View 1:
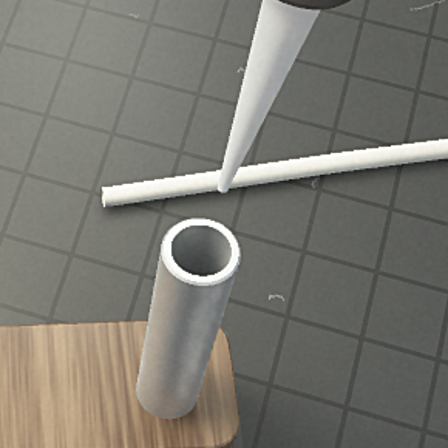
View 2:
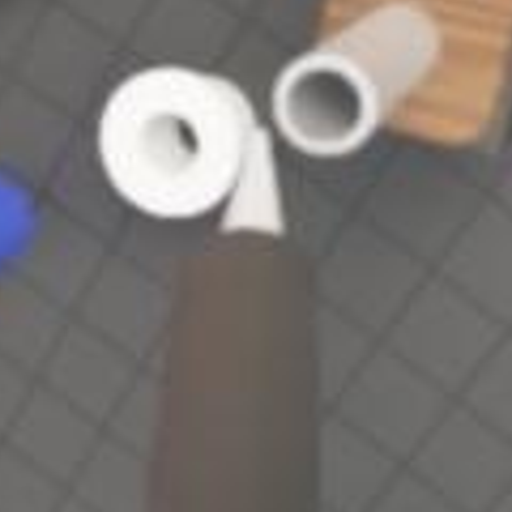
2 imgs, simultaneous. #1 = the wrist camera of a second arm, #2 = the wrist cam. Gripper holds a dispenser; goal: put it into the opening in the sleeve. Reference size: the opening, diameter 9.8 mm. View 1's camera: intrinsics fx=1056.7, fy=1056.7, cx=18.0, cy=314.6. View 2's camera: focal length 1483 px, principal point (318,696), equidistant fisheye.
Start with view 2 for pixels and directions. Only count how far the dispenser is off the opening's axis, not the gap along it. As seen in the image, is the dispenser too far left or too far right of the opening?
Too far left
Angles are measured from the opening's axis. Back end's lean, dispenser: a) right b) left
a
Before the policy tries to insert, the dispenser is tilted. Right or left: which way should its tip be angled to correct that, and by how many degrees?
Right, 12 degrees
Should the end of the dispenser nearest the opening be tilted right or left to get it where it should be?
right
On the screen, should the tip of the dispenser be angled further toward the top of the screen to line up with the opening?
No
